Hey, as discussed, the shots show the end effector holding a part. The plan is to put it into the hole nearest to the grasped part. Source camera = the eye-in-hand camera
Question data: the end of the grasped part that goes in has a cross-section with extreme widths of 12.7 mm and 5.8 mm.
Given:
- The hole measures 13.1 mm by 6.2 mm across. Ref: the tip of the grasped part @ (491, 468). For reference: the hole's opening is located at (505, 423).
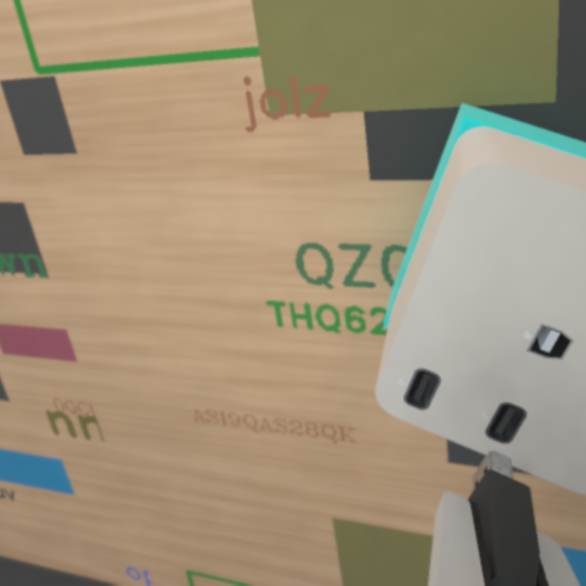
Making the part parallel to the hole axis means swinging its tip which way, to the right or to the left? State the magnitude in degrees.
left, 1°
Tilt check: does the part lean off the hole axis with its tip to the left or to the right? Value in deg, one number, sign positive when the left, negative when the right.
-1
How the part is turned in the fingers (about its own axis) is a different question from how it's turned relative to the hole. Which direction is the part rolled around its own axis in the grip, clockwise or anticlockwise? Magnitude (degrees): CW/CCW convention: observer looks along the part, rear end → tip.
0°
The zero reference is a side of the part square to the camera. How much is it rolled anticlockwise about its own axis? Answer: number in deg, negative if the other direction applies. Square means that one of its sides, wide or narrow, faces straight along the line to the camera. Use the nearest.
-26
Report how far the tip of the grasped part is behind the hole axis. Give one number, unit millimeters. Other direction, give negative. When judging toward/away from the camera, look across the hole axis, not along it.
0.5
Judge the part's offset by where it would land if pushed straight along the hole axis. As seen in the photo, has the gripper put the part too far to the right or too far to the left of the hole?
It has put it too far to the left.
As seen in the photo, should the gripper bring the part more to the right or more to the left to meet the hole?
It should bring it more to the right.
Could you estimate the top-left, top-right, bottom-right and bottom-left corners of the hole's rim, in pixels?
(503, 402), (526, 411), (507, 443), (485, 434)
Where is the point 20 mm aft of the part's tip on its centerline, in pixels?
(499, 570)
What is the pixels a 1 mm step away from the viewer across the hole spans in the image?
2.9
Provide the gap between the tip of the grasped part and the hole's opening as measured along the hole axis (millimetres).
12.1 mm
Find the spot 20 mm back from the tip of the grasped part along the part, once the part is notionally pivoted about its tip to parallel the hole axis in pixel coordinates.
(500, 569)
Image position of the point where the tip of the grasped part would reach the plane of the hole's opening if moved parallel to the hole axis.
(487, 423)
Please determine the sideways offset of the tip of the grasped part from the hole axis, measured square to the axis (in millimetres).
4.8 mm
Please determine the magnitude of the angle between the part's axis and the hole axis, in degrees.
2°
